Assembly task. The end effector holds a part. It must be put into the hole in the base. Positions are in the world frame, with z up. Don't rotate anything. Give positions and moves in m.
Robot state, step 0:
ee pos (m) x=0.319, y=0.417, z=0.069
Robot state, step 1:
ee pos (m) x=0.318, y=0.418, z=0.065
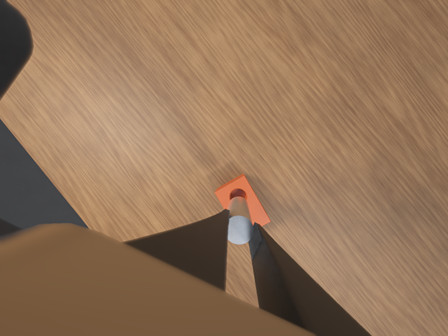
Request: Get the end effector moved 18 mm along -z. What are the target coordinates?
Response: x=0.318, y=0.418, z=0.047
